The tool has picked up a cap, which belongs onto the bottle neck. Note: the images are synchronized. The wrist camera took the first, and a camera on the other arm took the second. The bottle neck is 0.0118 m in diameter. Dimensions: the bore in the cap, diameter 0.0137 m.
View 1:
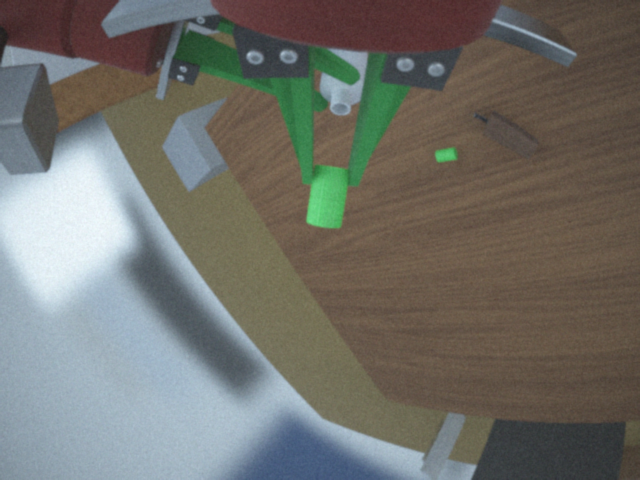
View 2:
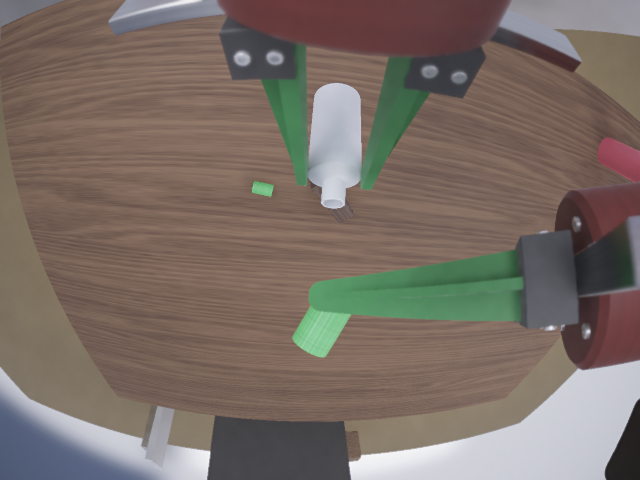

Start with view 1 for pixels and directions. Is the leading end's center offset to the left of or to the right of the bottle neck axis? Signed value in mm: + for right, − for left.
-1

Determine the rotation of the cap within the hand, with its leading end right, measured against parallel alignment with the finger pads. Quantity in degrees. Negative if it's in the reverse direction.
6

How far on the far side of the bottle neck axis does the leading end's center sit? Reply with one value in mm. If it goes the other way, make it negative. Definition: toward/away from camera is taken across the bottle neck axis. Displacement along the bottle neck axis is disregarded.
-7

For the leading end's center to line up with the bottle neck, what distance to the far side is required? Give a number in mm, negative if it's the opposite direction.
7

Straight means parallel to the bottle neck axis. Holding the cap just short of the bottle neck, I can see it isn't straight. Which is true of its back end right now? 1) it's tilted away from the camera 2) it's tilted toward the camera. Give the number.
1
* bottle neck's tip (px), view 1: (340, 109)
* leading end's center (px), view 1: (332, 166)
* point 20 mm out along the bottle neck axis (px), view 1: (337, 135)
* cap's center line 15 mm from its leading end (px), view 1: (327, 196)
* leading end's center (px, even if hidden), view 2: (341, 292)
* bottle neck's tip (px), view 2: (333, 203)
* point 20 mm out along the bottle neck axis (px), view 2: (331, 242)
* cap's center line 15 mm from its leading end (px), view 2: (324, 321)
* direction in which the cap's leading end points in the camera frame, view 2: [0.49, -0.87, 0.04]
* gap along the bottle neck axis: 44 mm
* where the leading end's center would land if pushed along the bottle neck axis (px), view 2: (344, 201)
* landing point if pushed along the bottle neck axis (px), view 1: (340, 101)

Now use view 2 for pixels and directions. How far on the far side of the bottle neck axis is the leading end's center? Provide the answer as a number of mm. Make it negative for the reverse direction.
-4

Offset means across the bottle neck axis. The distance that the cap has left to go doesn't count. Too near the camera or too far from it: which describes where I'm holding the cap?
Too near the camera.
